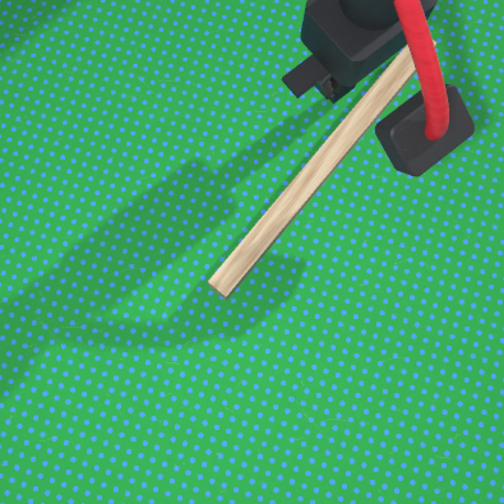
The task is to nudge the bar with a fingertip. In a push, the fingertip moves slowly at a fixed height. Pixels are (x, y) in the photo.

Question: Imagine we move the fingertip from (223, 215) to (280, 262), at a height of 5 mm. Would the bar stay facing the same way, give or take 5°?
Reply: No.
